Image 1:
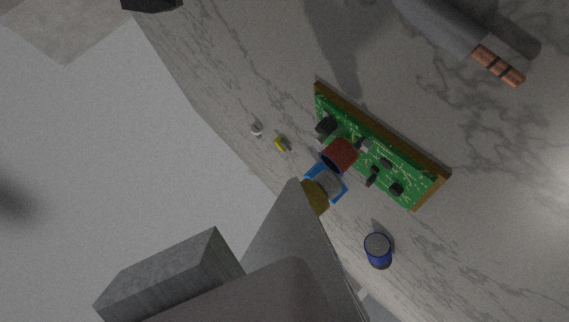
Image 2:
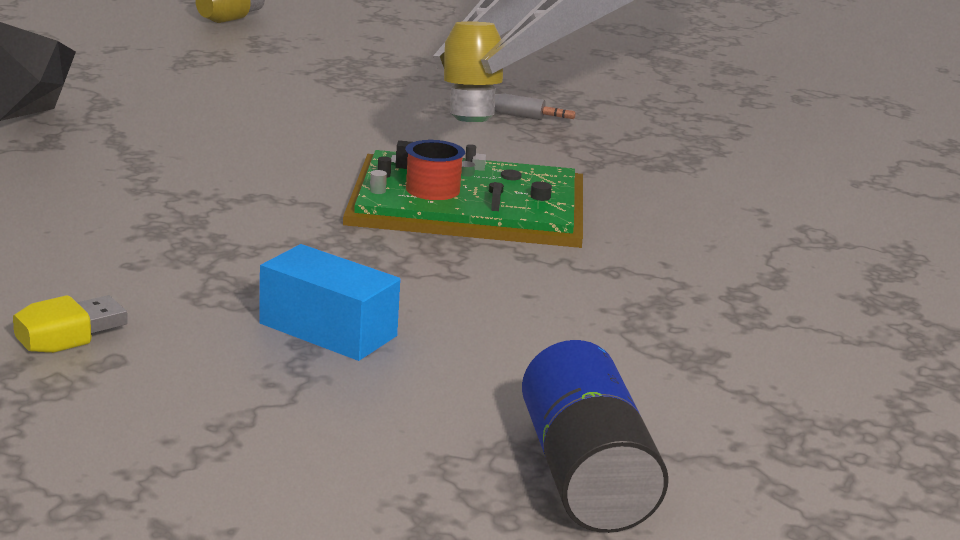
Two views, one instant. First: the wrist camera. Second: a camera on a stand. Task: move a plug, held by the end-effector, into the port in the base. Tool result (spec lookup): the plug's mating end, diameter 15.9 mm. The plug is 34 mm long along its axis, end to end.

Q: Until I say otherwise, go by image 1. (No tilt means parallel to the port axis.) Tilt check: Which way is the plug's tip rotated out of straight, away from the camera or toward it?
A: The tip is rotated 9° away from the camera.
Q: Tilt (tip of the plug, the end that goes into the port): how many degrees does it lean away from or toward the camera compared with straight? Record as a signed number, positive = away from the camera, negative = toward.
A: 9°
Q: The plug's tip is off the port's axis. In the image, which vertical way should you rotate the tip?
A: Up
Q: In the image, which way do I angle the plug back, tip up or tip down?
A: Tip up
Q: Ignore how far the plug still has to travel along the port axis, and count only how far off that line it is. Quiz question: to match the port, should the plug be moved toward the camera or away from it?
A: Away from it
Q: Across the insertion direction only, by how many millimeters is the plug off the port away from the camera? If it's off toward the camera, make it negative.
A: -15 mm
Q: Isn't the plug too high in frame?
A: No
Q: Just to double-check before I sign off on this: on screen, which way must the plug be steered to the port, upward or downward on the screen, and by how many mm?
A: Upward, 8 mm
